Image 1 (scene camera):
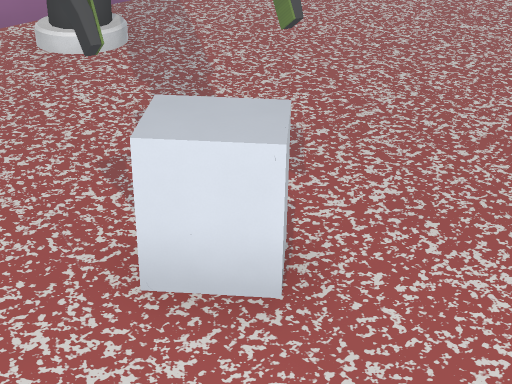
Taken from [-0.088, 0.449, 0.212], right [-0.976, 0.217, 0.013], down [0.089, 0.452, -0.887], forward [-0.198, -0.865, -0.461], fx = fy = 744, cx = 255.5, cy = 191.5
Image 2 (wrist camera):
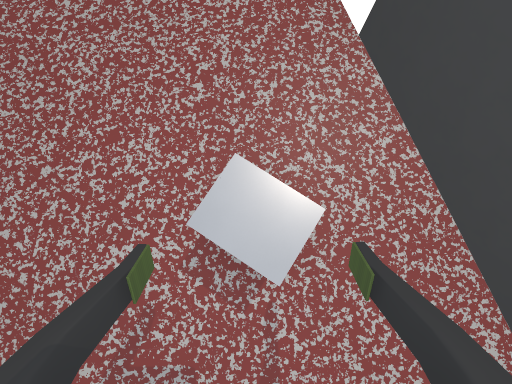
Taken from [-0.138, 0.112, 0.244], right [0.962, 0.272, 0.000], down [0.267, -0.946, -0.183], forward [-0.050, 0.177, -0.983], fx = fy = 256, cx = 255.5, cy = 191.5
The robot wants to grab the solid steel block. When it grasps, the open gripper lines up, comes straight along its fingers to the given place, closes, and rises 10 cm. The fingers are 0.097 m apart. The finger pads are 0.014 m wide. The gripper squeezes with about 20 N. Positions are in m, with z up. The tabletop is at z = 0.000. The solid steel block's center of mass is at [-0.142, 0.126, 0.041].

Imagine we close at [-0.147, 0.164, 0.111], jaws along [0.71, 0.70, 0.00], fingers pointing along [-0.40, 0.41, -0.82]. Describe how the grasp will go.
The fingers miss it, and close on air.
